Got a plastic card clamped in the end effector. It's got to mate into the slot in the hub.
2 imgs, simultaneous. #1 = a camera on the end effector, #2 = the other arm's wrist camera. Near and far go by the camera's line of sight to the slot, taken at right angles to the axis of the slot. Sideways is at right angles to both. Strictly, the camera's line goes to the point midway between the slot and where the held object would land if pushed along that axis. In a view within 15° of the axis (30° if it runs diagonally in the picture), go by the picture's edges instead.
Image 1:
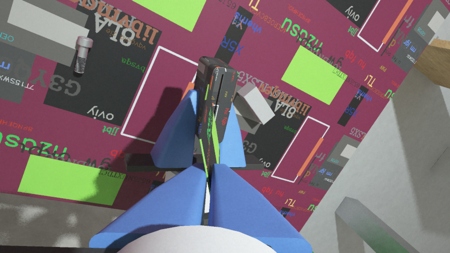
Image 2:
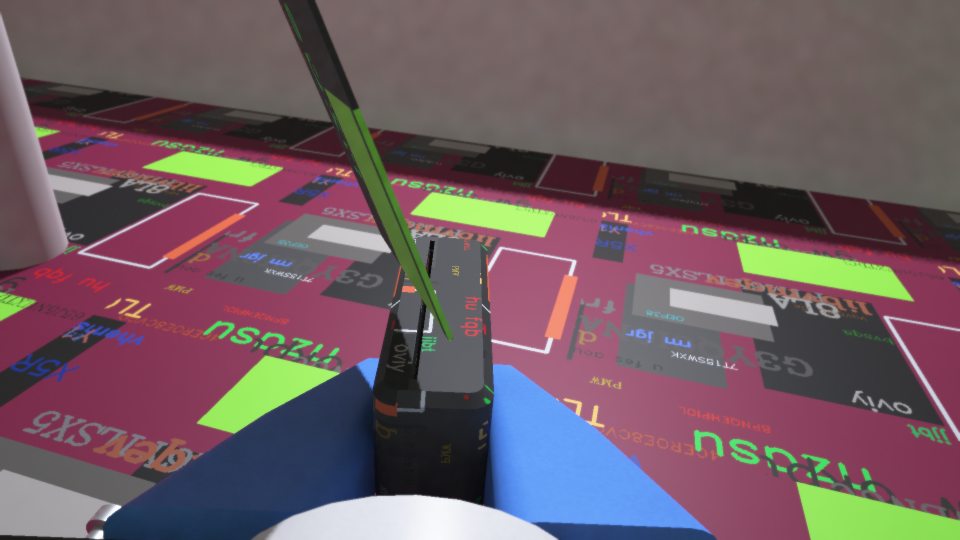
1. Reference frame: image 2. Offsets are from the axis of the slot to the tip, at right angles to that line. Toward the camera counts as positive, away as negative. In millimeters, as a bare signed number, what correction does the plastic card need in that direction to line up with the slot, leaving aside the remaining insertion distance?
-5.5
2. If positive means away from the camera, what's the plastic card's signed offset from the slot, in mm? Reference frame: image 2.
-5.5 mm
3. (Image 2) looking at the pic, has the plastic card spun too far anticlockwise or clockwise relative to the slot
anticlockwise
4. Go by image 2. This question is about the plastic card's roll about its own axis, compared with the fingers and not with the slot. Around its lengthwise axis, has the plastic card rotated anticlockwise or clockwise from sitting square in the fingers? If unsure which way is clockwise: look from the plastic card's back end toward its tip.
anticlockwise
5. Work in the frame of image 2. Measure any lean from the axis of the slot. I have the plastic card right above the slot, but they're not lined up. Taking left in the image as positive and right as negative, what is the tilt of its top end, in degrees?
21.3°
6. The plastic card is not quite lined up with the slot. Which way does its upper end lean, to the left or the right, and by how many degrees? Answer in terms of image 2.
To the left, 21.3°
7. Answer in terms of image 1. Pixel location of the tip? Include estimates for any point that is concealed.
(214,119)
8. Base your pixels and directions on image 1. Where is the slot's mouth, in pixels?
(215,108)
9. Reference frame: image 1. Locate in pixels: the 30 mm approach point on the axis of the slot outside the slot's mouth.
(229,125)
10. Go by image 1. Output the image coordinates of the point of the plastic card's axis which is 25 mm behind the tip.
(213,132)
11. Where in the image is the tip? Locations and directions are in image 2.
(410,277)
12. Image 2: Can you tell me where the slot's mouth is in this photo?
(424,296)
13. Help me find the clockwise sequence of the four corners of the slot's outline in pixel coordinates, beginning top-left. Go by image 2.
(429,242), (434,242), (417,375), (410,374)
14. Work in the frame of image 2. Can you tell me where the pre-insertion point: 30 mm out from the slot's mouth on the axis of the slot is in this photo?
(428,159)
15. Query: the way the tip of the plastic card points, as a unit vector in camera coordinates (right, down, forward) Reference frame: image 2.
[0.30, 0.84, 0.46]
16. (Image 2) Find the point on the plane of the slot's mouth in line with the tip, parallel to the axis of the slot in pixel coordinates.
(410,310)
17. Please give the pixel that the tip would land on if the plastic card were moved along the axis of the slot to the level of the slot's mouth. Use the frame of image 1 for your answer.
(210,115)
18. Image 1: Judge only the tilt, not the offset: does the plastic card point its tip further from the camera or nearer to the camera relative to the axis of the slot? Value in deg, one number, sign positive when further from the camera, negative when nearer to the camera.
16.3
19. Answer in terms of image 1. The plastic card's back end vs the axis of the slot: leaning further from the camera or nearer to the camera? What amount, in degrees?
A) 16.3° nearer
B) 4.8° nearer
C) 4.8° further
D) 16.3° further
A
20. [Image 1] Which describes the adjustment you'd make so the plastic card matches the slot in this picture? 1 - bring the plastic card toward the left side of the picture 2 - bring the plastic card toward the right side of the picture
2
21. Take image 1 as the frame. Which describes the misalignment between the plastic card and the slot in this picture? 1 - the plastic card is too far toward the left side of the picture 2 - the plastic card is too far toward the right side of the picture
1
